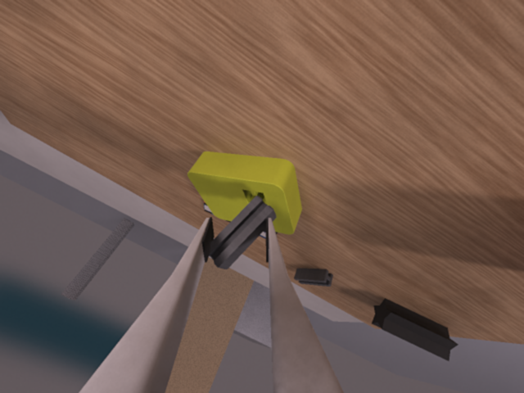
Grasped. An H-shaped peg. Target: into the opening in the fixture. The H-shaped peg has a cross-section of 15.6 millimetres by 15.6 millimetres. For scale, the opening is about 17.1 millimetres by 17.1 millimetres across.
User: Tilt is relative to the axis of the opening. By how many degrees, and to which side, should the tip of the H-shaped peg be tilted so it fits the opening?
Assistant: 18.6° to the left

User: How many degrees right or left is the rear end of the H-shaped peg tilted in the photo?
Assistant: 18.6° left.

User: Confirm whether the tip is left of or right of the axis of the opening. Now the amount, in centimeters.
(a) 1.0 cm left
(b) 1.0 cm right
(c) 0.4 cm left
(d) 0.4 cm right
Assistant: b

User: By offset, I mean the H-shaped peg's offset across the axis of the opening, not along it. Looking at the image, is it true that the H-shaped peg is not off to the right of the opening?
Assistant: No

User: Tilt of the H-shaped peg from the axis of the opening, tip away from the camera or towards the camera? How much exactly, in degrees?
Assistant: Towards, 22.9°

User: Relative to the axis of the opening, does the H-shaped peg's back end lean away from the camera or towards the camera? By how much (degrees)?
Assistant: Away, 22.9°

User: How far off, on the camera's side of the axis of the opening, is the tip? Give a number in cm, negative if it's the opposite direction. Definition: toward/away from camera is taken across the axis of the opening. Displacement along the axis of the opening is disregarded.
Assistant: 1.5

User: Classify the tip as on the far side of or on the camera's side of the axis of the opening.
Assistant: Camera's side

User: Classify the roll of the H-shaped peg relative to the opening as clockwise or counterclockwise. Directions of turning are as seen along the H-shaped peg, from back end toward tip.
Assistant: Clockwise

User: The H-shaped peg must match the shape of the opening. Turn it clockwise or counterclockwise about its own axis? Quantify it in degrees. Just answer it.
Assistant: Counterclockwise, 11.4°
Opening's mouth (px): (255, 198)
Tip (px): (267, 205)
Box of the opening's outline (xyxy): [243, 190, 267, 206]
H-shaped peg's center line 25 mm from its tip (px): (241, 232)
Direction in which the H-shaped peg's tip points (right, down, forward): [0.69, -0.71, 0.14]
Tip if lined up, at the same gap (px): (250, 208)
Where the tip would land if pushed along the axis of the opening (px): (272, 194)
